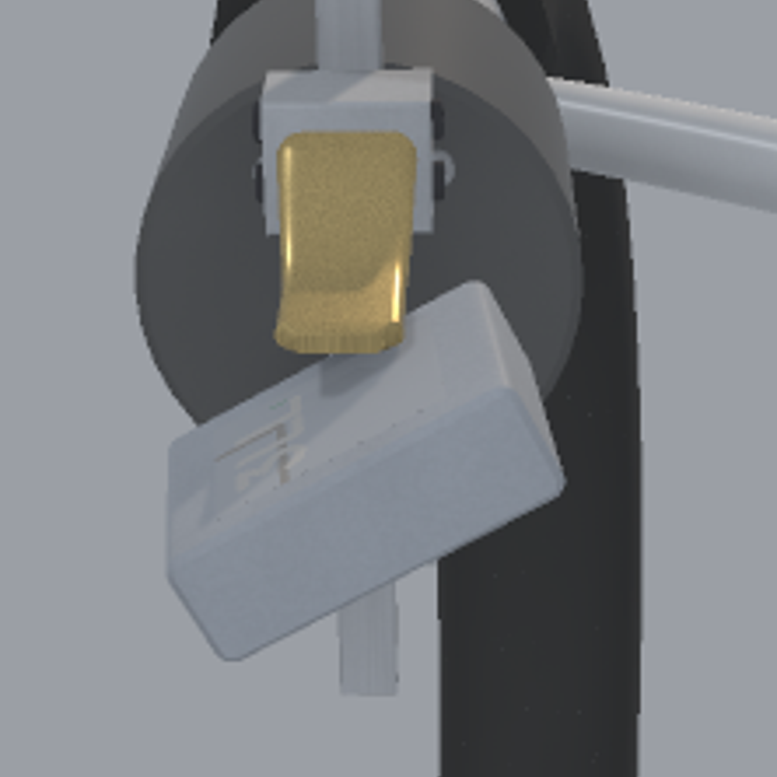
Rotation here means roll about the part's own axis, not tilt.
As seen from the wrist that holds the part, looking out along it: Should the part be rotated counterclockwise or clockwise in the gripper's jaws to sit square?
counterclockwise
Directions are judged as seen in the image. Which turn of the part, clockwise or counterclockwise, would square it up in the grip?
clockwise
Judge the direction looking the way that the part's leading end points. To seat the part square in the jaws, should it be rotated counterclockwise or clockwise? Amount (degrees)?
27° counterclockwise
